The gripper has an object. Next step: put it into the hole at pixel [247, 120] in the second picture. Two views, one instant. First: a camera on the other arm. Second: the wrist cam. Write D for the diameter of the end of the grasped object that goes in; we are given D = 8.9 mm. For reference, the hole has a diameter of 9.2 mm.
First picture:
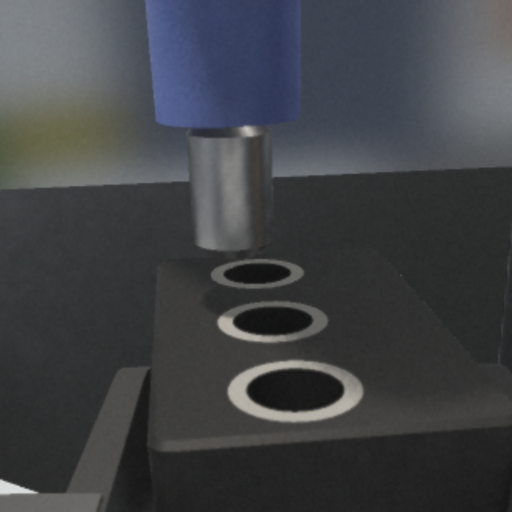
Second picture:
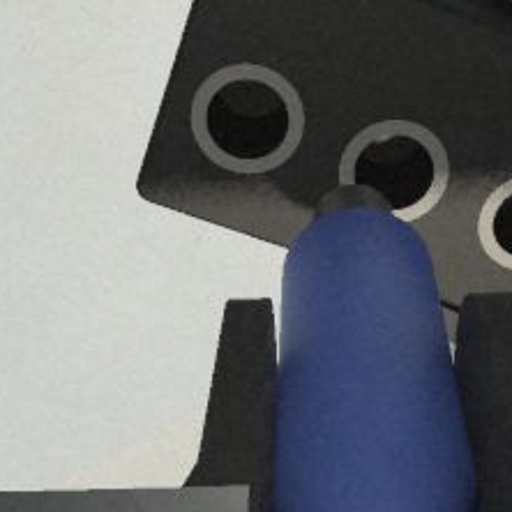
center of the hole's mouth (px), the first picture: [257, 273]
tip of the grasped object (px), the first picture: [234, 251]
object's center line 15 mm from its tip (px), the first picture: [227, 107]
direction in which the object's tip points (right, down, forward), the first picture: [0.03, 0.88, 0.48]
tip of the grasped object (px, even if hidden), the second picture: [352, 217]
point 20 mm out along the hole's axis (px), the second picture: [238, 193]
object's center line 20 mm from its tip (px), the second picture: [360, 307]
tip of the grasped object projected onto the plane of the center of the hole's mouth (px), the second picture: [350, 191]
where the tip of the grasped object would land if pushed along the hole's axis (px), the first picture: [237, 311]
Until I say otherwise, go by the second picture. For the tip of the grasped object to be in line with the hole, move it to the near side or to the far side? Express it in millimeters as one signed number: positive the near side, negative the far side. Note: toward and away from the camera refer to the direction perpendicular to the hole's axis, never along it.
8
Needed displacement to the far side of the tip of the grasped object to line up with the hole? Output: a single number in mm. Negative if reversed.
-8
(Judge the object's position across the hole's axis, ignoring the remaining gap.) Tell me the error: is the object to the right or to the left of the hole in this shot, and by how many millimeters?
To the right, 12 millimeters
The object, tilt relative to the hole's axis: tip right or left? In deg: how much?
0°
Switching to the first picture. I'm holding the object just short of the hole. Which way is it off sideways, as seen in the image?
Left.
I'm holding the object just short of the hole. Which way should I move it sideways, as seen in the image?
Right.
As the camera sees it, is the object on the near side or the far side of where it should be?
the near side
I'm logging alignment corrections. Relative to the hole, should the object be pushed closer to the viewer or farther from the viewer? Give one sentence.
It should be pushed farther from the viewer.
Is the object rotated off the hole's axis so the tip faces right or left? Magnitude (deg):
0°
